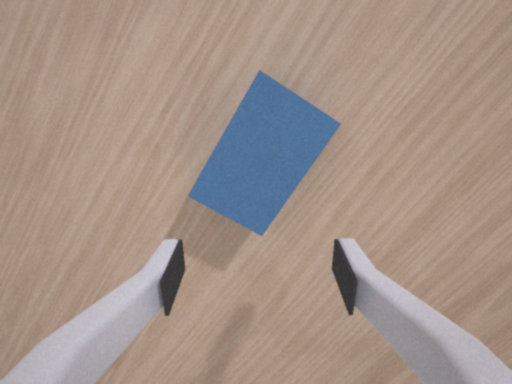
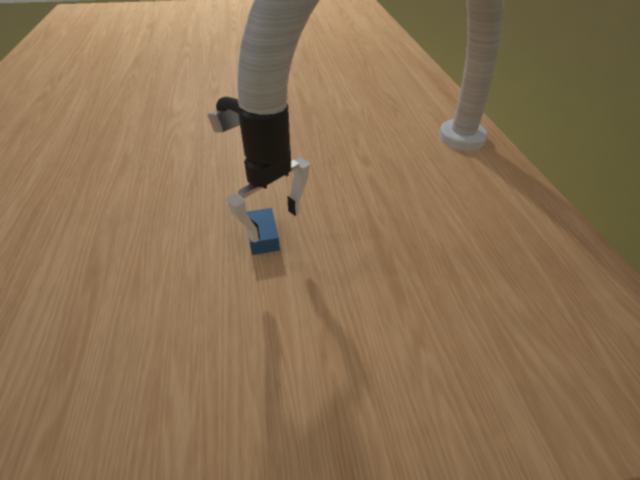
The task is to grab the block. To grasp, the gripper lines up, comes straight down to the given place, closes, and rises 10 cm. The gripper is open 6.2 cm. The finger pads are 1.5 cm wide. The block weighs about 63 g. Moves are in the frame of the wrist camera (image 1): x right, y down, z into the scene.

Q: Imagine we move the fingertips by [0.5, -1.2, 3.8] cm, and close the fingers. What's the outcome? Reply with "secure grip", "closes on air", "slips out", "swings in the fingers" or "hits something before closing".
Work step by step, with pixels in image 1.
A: Open fingertips: [209, 218] and [324, 217]
Their height above the table: 1.0 cm
Way in: clear.
The fingers overlap it by 1.7 cm from their tips.
They meet a corner or a slope.
That's too steep for friction to hold.
Answer: slips out

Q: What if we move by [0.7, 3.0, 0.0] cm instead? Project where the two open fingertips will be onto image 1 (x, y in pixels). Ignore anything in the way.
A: [200, 326] and [349, 325]

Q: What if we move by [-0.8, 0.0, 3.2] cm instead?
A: [183, 242] and [302, 241]

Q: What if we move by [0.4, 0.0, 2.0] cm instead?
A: [201, 246] and [330, 245]

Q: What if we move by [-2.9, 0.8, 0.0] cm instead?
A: [113, 272] and [262, 272]

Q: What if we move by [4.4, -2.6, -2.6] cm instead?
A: [297, 191] and [483, 190]

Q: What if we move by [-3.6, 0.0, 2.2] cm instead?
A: [120, 245] and [247, 244]

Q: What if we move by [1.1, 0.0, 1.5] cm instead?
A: [214, 248] and [347, 247]
